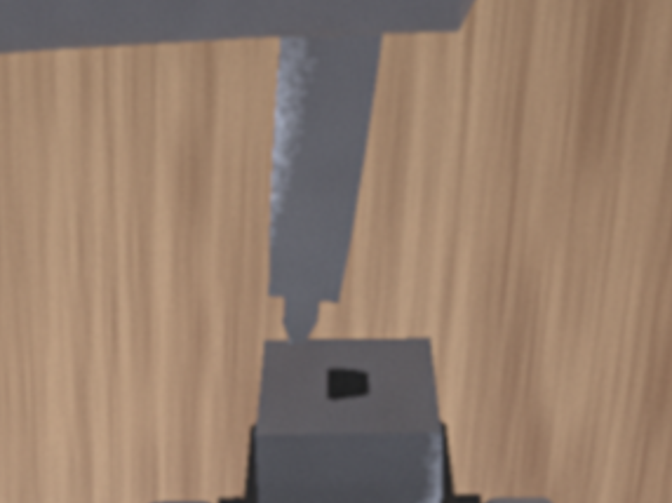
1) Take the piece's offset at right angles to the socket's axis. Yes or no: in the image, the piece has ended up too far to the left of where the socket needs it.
Yes
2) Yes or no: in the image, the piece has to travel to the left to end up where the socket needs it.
No
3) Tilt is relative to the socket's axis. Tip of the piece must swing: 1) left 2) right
2
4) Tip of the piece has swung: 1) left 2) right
1
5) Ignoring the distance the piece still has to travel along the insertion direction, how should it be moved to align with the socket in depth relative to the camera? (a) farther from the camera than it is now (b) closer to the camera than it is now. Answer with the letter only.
a
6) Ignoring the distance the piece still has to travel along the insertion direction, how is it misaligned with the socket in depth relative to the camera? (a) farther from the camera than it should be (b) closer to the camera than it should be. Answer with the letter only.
b
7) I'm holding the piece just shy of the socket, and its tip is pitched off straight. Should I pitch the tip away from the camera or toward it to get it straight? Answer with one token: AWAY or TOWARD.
TOWARD
